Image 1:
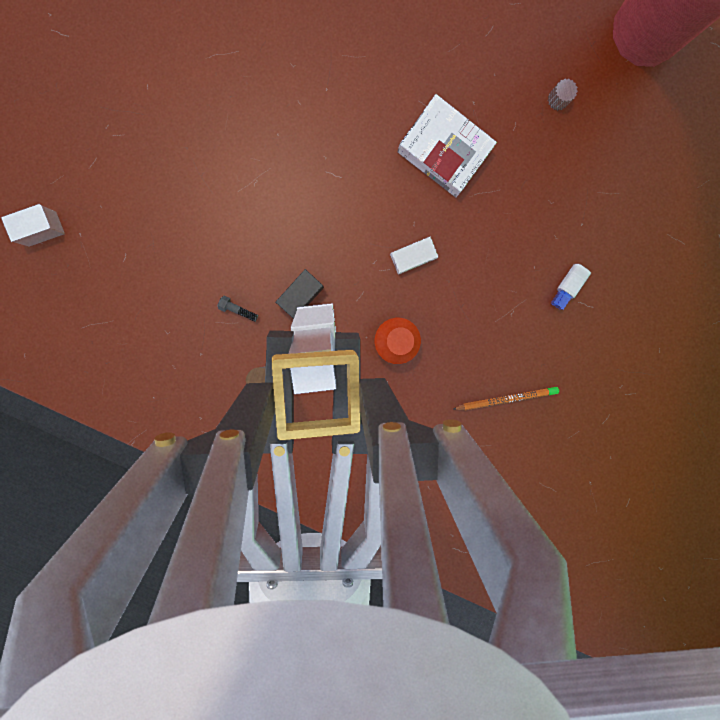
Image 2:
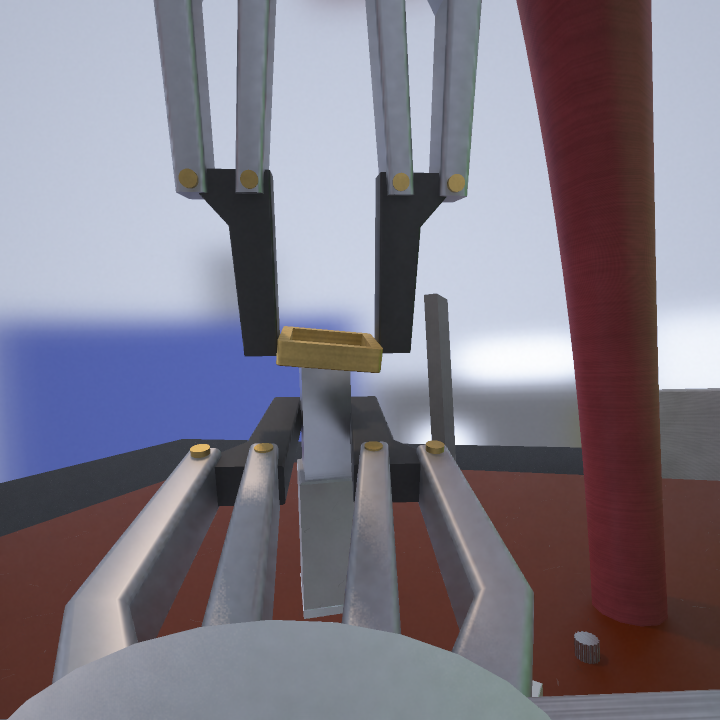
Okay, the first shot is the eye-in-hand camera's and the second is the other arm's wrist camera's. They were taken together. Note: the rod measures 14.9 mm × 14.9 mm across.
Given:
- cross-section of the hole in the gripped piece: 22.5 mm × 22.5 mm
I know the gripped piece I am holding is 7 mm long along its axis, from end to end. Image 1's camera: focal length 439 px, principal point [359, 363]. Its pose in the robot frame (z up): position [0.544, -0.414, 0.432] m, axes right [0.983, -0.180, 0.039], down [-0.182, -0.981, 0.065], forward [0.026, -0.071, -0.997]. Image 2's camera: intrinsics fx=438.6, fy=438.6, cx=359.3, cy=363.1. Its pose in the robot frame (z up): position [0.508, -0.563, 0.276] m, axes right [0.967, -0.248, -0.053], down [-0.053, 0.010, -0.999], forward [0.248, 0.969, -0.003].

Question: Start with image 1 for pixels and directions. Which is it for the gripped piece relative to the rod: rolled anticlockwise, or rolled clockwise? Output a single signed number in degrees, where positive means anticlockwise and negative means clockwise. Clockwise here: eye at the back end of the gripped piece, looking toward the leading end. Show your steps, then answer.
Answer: Across its leading end, its midline runs from [274, 394] to [356, 388]
Matched to the rod, that would run from [275, 397] to [355, 385]
So it's rolled about 5° clockwise
Final answer: -5
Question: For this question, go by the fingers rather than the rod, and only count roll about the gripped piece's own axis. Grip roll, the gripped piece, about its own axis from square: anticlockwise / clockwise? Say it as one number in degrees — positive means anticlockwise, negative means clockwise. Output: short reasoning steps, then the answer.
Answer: Across its leading end, its midline runs from [274, 394] to [356, 388]
Square in the fingers, that would run from [274, 394] to [356, 388]
So it's rolled about 0°
Final answer: 0
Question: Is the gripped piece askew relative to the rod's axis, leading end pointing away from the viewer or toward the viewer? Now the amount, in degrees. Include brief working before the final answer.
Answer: Leading end at [316, 391]
10 mm back along its center line: [318, 401]
If it were straight, that would be at [315, 401]
The difference has a component of 0.5 px toward the viewer
At about 2.81 px/mm, that's 0.5 / 2.81 = 0.2 mm
Its back end leans asin(0.2 / 10) = 1° that way, so its leading end points away from the viewer
Final answer: Away, 1 degree
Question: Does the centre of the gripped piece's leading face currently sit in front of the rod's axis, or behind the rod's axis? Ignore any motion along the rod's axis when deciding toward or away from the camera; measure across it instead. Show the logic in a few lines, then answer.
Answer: Image 1: leading end at [316, 391], rod at [312, 371]
Image 2: leading end at [327, 358], rod at [323, 361]
Let g be the gap along the axis, d the offset away from image 1's camera, and s the offset to the right in image 1
s ≈ 1.8 mm
In image 1 it looks 6.7 mm out along the axis: 0.31 g + 0.95 d - 0.02 s = 6.7
In image 2 it looks 0.9 mm out along the axis: 0.98 g - 0.22 d - 0.02 s = 0.9
Solving: g = 2.4 mm, d = 6.3 mm
Final answer: Behind
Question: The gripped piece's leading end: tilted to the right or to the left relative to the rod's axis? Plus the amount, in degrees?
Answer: Left, 6 degrees
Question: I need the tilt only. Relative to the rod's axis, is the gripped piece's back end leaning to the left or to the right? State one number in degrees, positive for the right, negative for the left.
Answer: 6
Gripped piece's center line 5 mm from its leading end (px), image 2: [328, 342]
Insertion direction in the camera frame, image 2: [0.00, 0.97, 0.23]
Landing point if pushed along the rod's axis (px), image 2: [327, 366]
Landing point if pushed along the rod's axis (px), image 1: [316, 388]
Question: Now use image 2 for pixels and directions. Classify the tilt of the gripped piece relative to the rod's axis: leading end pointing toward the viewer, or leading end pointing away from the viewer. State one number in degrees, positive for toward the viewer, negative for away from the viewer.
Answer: 0
